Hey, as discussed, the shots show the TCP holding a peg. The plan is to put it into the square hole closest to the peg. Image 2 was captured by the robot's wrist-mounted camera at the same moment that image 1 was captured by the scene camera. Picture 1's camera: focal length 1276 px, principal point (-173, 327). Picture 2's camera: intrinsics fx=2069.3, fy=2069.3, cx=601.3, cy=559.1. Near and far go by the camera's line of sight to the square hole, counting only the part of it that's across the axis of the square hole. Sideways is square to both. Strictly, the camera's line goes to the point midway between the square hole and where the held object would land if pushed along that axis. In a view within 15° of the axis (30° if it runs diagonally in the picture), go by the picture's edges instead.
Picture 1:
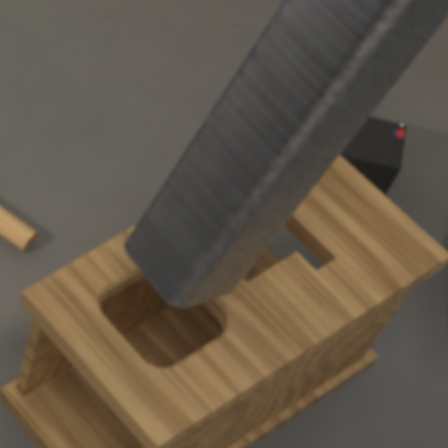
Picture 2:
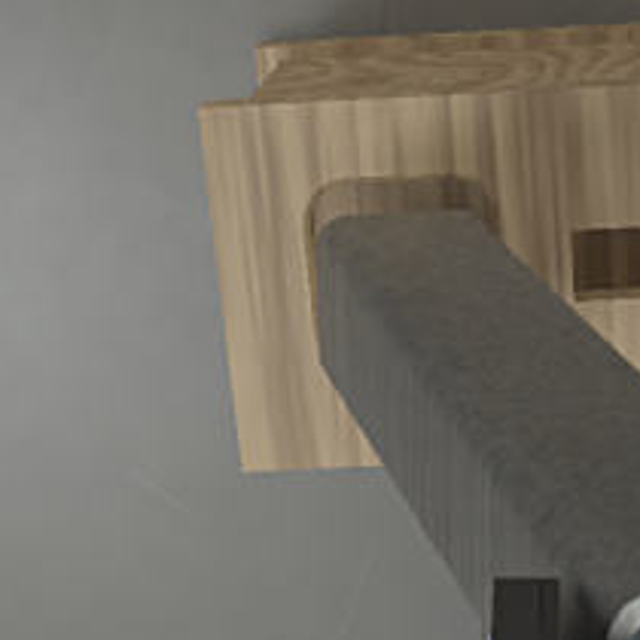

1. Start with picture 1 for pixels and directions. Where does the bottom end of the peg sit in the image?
(176, 269)
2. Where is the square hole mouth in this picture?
(164, 310)
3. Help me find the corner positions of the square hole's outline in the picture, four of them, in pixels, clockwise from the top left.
(91, 298), (169, 252), (238, 323), (159, 373)
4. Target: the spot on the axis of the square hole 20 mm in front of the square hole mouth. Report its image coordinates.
(185, 260)
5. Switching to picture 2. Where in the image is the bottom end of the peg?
(400, 294)
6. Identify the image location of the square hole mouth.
(407, 274)
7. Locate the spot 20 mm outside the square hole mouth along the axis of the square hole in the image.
(393, 319)
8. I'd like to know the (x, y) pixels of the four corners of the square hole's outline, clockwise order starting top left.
(305, 187), (493, 177), (506, 358), (324, 367)
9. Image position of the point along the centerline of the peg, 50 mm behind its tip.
(515, 435)
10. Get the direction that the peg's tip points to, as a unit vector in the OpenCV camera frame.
[-0.31, -0.38, 0.87]
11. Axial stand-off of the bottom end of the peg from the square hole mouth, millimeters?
14.4 mm
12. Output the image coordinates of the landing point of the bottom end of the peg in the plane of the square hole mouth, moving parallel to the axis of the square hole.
(410, 263)
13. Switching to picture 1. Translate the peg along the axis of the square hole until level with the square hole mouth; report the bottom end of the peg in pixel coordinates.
(162, 305)
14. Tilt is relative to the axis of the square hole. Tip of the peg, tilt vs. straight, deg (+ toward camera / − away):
14°
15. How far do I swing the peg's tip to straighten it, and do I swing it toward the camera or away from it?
14°, away from the camera
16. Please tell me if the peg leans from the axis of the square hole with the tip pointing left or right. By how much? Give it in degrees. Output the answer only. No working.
left, 11°
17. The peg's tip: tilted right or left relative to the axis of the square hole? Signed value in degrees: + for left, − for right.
11
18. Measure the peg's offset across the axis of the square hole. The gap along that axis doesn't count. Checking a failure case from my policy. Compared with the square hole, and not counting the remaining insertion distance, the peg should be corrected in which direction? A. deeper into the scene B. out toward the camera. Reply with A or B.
B
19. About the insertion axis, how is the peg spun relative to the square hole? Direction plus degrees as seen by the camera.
CW 4°
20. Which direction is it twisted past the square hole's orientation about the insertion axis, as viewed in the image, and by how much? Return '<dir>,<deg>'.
clockwise,4
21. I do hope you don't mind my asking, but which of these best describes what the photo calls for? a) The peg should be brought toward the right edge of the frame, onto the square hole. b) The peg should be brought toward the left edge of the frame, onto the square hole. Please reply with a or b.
a
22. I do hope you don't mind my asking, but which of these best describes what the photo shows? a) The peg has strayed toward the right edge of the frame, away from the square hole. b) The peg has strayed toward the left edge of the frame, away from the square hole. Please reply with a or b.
b
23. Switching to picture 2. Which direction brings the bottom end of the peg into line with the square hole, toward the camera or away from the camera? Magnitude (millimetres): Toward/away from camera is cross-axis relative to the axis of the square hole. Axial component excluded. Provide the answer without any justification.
away, 1.4 mm
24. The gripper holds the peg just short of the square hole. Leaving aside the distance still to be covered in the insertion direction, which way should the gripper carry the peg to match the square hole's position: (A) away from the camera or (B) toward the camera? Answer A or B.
A
